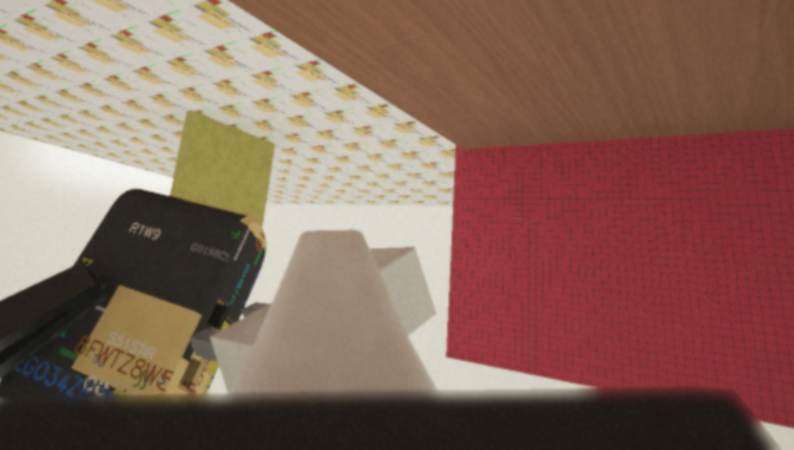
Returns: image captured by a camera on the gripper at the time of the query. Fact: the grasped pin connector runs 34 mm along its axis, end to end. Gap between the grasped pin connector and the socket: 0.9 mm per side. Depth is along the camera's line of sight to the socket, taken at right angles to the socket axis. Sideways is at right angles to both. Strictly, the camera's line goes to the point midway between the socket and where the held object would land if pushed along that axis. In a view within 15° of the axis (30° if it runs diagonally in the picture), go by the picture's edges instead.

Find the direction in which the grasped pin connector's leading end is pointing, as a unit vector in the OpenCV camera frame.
[-0.61, 0.22, 0.76]

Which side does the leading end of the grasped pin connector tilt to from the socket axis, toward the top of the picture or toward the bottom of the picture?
Down

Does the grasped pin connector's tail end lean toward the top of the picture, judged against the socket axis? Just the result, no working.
Yes

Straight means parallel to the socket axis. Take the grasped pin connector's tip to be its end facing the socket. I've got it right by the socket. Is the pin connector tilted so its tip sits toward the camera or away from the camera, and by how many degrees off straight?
Tip away from the camera, 35°

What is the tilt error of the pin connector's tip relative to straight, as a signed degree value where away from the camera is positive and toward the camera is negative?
+35°

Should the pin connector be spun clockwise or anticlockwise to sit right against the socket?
anticlockwise

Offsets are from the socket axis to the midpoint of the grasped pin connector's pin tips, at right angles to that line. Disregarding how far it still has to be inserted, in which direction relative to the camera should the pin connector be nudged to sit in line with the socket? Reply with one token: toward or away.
toward

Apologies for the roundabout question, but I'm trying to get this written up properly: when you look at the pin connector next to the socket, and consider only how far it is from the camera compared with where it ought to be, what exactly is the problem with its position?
It's too far from the camera

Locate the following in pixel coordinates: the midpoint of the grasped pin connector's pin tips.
(250, 313)

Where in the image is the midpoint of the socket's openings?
(192, 373)

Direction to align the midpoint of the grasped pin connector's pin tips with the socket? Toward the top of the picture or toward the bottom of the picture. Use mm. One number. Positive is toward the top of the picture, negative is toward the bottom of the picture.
-14.1

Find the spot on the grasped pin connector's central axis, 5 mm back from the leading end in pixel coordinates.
(263, 315)

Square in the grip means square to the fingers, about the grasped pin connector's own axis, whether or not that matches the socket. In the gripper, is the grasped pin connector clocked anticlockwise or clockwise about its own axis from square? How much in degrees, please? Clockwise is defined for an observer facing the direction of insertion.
Clockwise, 6°

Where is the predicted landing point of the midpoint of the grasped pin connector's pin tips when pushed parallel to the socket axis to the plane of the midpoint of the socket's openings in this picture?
(224, 305)

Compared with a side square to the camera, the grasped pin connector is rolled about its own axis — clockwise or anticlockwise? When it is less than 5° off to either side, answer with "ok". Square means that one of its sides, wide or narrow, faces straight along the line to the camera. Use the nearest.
Anticlockwise
